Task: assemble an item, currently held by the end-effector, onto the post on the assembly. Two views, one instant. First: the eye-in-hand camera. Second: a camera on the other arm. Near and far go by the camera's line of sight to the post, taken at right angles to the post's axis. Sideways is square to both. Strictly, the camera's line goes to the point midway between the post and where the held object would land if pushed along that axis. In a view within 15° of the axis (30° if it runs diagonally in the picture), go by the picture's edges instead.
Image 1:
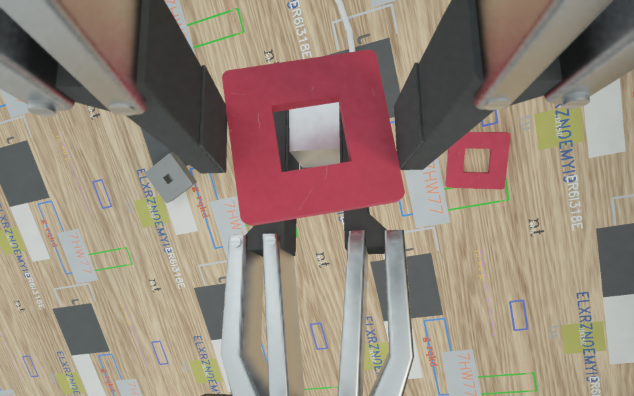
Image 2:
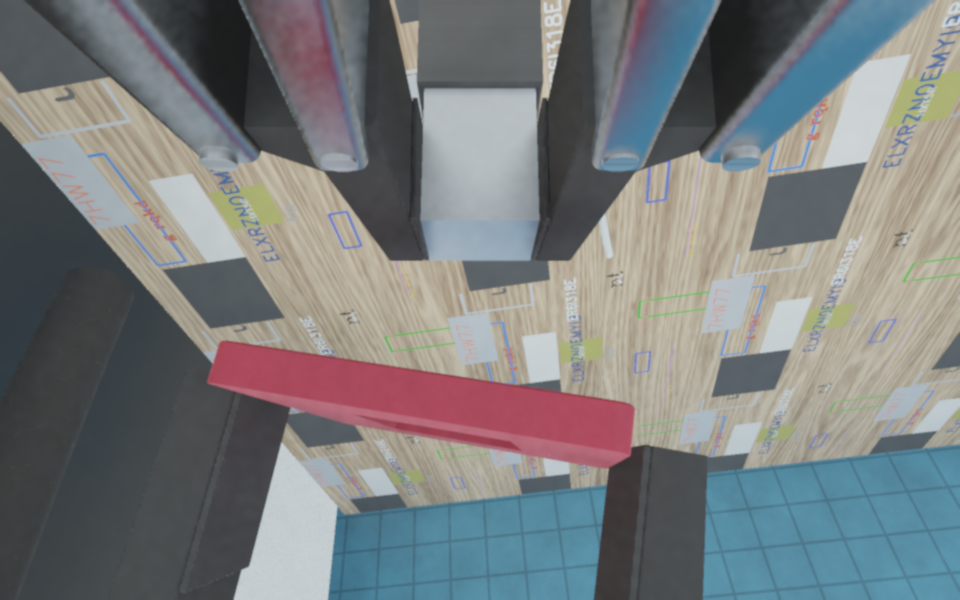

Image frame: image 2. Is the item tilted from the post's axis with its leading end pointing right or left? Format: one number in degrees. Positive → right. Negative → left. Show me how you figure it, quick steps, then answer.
Leading end at (451, 399)
10 mm back along its center line: (440, 460)
If it were straight, that would be at (450, 461)
The difference has a component of 10.8 px left
At about 6.19 px/mm, that's 10.8 / 6.19 = 1.7 mm
Its back end leans asin(1.7 / 10) = 10° that way, so its leading end points right
So: +10
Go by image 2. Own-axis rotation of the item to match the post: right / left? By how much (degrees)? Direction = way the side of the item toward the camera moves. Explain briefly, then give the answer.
Across its leading end, its midline runs from (299, 374) to (619, 426)
Matched to the post, that would run from (291, 370) to (616, 428)
So it's rolled about 8° left
So: right, 8 degrees
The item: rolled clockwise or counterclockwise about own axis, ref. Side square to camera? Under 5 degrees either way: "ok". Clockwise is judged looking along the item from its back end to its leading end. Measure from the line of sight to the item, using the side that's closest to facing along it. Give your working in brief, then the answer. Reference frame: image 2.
Across its leading end, its midline runs from (299, 374) to (619, 426)
Square to the camera, that would run from (288, 369) to (613, 429)
So it's rolled about 12° counterclockwise
So: counterclockwise
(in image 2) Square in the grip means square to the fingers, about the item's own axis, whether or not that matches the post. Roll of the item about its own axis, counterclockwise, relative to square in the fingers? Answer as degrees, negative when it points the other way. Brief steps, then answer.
Across its leading end, its midline runs from (299, 374) to (619, 426)
Square in the fingers, that would run from (291, 370) to (616, 428)
So it's rolled about 8° counterclockwise
So: +8
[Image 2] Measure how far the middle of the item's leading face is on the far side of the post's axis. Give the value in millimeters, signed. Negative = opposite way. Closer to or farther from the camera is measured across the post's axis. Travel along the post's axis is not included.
-18.4
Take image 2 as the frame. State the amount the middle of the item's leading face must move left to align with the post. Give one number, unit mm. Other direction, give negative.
-5.1
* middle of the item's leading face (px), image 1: (311, 138)
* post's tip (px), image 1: (314, 125)
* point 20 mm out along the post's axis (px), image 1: (305, 107)
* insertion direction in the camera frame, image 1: [0.17, 0.18, 0.97]
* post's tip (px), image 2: (479, 242)
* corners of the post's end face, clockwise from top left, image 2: (420, 220), (539, 220), (530, 260), (429, 260)
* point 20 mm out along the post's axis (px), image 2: (479, 334)
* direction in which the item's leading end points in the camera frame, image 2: [0.17, -0.95, 0.27]
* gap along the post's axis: 35.1 mm
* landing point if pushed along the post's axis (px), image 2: (454, 205)
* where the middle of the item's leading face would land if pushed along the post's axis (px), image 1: (325, 164)
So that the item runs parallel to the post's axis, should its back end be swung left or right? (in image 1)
left
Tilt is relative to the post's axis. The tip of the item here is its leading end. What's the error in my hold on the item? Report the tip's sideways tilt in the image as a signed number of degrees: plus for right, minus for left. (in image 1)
-9°
